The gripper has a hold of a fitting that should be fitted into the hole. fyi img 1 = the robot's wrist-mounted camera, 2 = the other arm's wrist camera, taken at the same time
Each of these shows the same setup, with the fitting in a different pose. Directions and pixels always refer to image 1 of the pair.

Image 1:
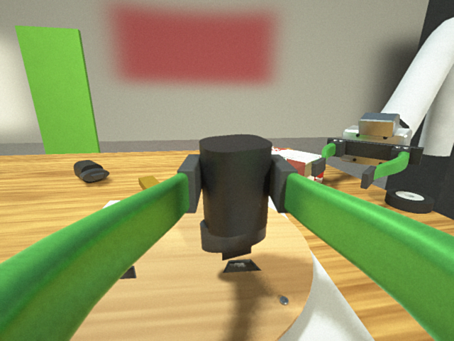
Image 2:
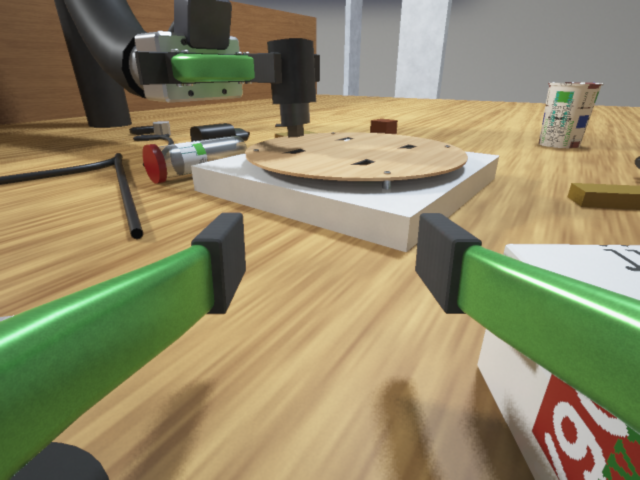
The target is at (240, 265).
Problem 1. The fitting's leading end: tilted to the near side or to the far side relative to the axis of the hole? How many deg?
far side, 5°
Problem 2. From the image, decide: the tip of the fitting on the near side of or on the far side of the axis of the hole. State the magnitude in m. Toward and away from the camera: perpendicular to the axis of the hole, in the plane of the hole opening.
near side, 0.0026 m
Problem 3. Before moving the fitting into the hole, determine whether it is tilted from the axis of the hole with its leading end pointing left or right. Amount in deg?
right, 1°
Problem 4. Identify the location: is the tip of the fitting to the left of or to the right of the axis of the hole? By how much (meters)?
left, 0.0034 m
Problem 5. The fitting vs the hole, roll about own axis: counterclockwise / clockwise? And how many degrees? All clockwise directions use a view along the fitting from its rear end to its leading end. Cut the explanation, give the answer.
counterclockwise, 13°
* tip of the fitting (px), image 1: (234, 253)
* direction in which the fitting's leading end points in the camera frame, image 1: [0.02, 0.93, 0.38]

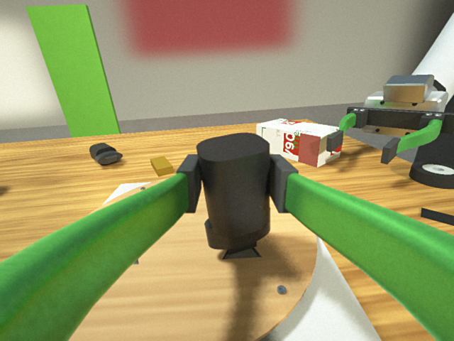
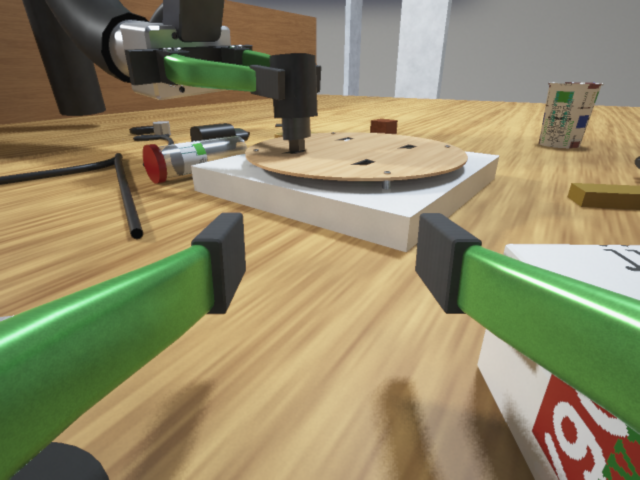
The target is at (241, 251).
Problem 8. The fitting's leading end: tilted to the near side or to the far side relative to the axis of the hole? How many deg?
far side, 5°
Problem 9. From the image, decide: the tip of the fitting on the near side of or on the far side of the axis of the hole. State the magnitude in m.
far side, 0.0021 m
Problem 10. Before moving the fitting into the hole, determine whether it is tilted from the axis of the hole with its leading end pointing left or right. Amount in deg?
right, 2°
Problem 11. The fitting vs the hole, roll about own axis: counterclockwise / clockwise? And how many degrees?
counterclockwise, 15°
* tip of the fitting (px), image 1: (241, 246)
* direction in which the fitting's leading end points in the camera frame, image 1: [0.10, 0.87, 0.47]

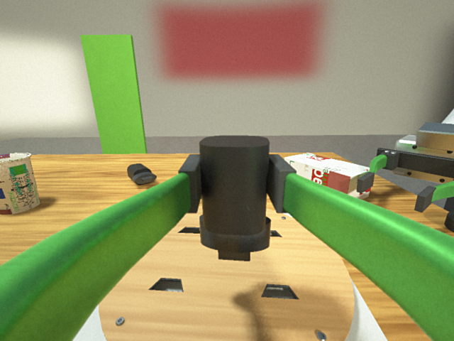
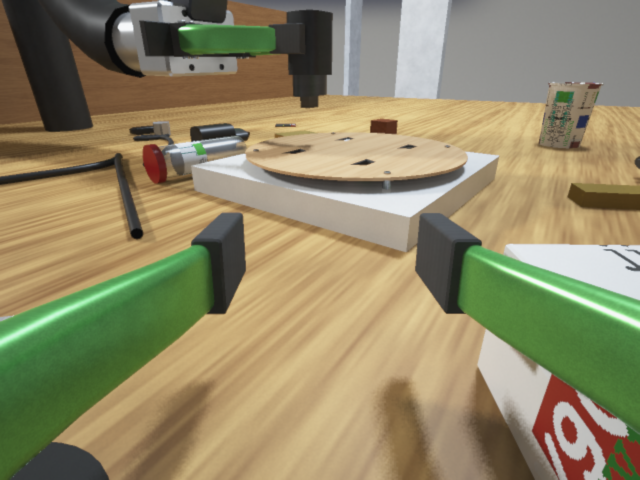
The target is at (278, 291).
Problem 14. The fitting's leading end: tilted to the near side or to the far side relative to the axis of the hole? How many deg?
0°
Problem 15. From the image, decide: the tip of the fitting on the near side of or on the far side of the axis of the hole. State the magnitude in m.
near side, 0.0085 m
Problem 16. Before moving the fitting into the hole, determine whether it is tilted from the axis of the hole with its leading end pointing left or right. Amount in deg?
0°
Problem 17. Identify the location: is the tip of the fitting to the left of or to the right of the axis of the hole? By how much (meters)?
left, 0.0249 m
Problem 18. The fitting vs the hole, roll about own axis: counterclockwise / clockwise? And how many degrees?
clockwise, 1°
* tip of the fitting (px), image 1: (234, 256)
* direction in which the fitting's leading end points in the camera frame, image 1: [0.01, 0.95, 0.31]
